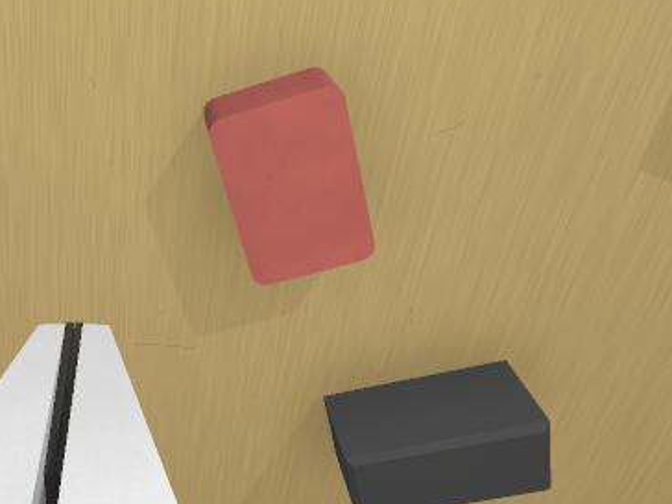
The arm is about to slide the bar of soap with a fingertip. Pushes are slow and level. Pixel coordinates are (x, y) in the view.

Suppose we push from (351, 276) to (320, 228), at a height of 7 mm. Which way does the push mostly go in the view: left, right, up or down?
up

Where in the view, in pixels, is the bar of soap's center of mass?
(289, 180)

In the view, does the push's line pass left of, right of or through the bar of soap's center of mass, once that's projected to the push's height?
Through it

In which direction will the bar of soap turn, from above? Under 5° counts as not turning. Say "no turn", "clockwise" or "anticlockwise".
no turn
